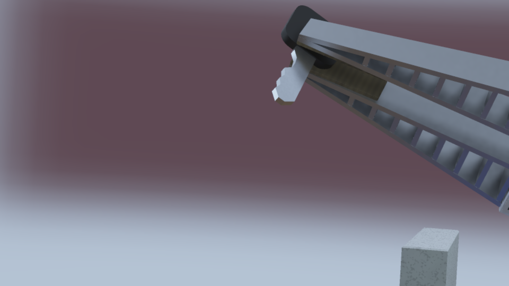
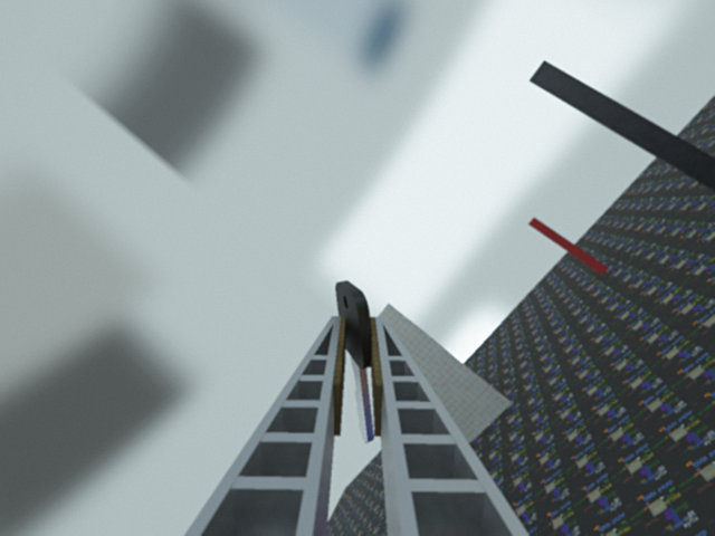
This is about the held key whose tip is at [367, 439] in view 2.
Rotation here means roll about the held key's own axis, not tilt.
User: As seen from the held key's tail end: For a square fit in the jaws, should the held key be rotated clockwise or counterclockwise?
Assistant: clockwise
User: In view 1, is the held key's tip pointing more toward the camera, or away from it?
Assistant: toward
